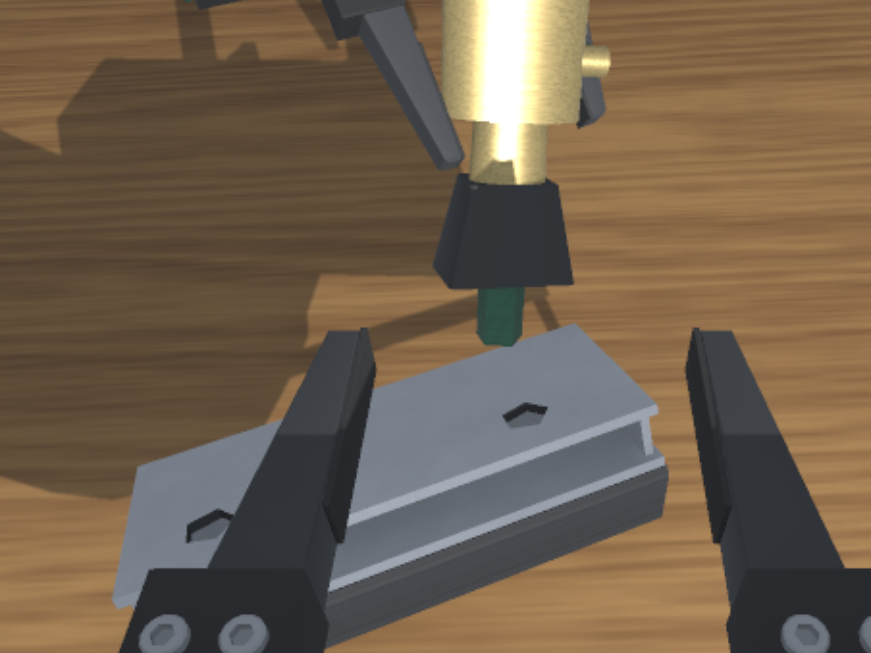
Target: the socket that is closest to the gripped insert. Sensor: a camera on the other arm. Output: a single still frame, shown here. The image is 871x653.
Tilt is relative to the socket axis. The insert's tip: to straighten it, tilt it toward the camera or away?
Away, by 3°.
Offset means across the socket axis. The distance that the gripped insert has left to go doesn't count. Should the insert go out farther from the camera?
Yes
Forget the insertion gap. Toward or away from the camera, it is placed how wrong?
Too much toward the camera
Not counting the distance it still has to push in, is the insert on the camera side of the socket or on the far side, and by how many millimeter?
On the camera side, 2.2 mm.
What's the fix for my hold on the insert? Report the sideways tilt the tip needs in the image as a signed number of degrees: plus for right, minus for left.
15°
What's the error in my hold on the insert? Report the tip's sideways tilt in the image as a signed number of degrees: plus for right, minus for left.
-15°
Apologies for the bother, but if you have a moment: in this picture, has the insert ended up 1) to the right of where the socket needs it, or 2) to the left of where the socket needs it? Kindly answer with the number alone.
2
